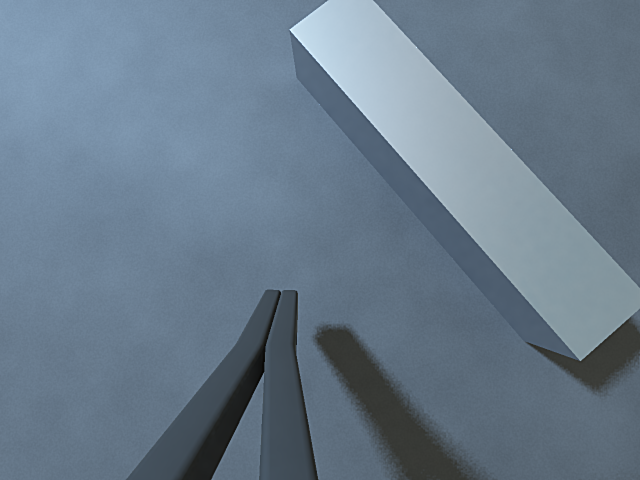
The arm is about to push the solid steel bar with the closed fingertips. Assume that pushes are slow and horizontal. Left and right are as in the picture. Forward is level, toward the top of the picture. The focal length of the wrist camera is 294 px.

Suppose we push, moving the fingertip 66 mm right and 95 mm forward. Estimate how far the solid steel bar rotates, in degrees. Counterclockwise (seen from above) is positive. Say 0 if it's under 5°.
-38

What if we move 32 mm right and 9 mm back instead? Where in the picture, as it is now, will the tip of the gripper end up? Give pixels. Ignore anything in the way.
(374, 327)

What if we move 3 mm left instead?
(271, 301)
